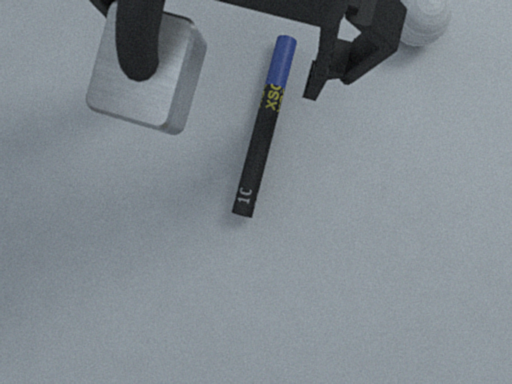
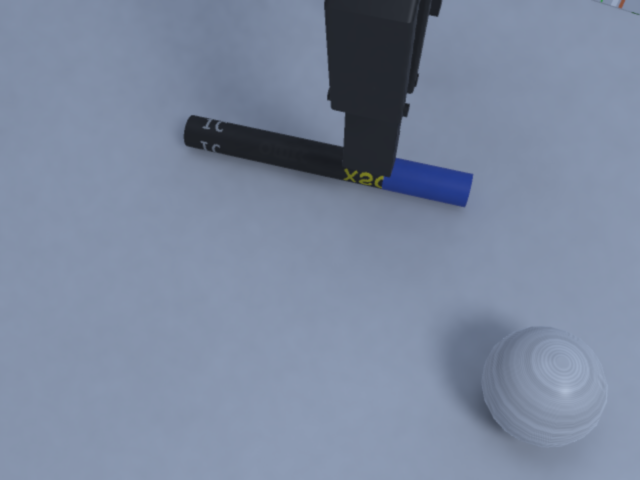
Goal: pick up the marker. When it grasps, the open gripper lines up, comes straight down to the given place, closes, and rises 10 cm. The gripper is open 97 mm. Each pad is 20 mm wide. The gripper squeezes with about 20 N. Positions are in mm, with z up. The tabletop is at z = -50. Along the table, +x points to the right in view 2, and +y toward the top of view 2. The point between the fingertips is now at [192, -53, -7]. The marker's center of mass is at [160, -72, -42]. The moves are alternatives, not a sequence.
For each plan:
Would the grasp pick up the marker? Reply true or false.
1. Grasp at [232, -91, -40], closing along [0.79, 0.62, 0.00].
false
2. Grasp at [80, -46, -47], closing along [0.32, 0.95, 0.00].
false
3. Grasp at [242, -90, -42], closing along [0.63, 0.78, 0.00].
false
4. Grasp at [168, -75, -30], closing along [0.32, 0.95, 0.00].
false
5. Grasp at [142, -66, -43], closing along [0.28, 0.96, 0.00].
true
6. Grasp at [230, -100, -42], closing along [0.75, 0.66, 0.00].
false
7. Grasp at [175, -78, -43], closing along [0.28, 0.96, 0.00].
true
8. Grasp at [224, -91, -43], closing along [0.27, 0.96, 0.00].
true
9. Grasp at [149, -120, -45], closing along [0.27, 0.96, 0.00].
false
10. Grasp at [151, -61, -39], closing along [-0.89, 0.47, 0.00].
false
